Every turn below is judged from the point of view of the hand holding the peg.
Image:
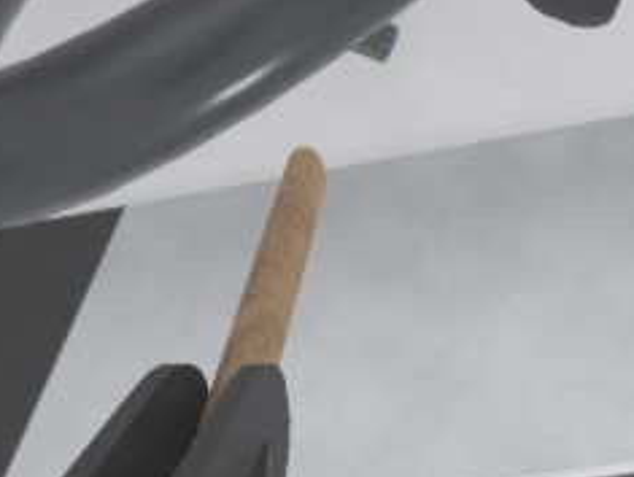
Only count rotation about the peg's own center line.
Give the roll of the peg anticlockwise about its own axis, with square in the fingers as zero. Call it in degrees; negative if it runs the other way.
-11.8
